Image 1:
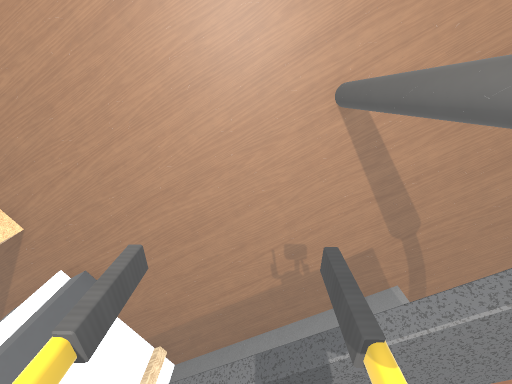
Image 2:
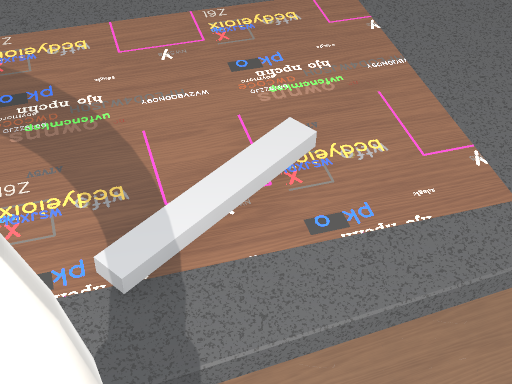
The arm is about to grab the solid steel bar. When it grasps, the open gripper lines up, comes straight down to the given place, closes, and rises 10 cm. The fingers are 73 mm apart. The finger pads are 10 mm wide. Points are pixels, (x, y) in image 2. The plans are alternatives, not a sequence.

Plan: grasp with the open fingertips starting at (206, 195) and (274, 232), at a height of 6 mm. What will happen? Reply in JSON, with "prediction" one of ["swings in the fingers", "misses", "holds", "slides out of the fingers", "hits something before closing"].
{"prediction": "hits something before closing"}

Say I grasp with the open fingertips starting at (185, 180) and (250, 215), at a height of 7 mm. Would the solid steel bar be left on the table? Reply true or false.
false

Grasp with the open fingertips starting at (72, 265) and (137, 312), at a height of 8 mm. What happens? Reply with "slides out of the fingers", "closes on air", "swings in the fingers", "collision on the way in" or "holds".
closes on air

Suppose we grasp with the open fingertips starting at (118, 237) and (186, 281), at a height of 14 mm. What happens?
It swings in the fingers, since they grip too far from its center of mass.

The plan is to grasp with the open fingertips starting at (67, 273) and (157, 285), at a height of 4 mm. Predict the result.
It slips out as the fingers close.

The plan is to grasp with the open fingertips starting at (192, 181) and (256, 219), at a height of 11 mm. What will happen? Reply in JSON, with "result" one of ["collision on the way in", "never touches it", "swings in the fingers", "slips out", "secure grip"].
{"result": "secure grip"}

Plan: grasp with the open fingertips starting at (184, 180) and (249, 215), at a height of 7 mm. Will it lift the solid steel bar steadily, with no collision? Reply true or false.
true

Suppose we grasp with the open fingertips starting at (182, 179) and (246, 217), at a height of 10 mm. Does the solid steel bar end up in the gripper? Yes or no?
Yes

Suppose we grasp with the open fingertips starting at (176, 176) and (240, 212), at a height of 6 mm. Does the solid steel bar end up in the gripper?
Yes.
